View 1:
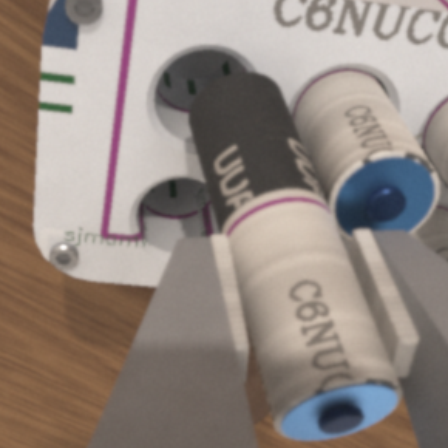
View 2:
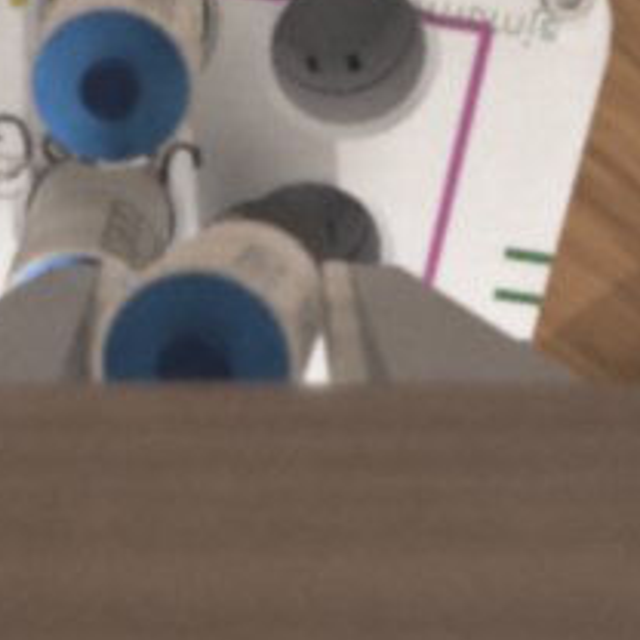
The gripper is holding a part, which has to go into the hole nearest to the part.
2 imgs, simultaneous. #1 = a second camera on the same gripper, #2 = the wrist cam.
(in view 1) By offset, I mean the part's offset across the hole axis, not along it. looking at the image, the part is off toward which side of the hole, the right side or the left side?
the right side
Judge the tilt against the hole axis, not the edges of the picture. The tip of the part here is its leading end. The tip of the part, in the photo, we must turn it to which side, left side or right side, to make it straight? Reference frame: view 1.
right
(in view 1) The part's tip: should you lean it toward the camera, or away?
away
